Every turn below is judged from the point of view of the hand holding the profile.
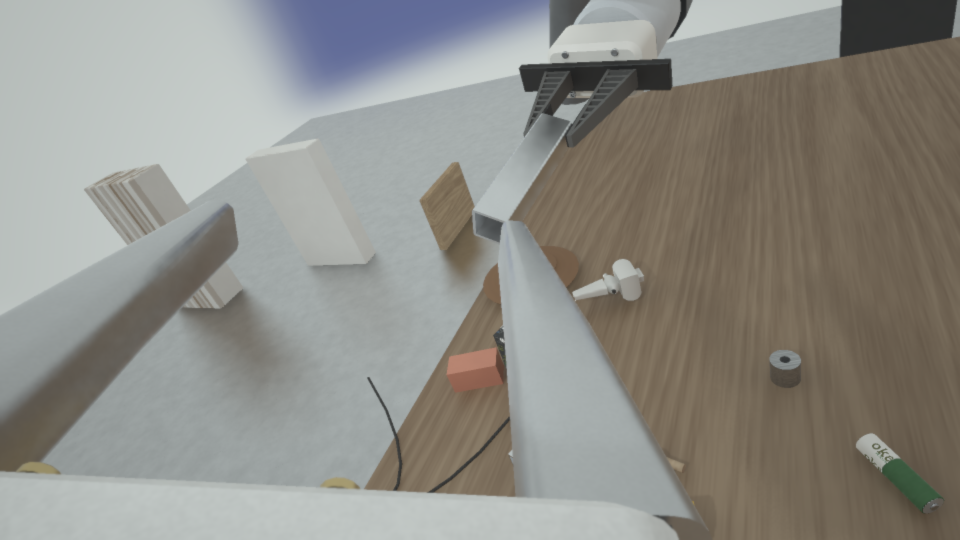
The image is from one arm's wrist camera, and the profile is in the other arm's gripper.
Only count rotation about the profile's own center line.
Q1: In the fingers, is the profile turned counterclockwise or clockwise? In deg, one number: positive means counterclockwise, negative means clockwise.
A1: 17
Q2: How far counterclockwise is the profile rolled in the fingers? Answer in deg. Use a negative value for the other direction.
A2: 17
